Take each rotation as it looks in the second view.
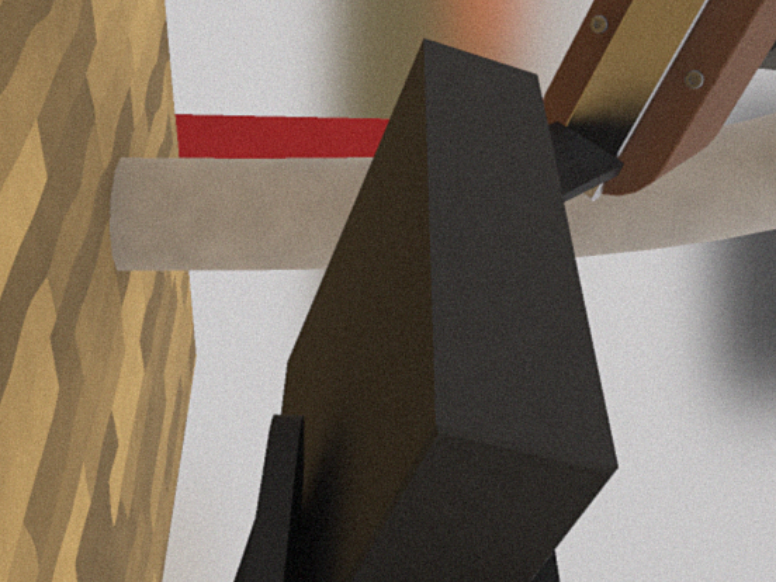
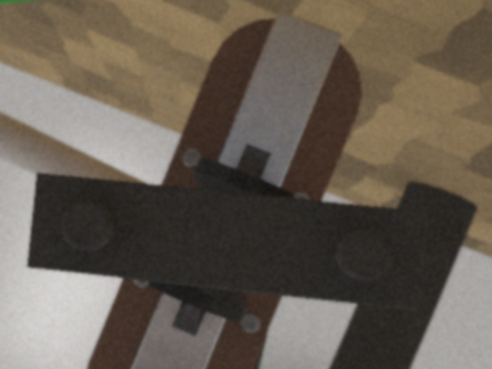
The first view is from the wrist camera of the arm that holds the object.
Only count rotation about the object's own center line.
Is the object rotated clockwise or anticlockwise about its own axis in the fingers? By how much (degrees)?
16 degrees anticlockwise
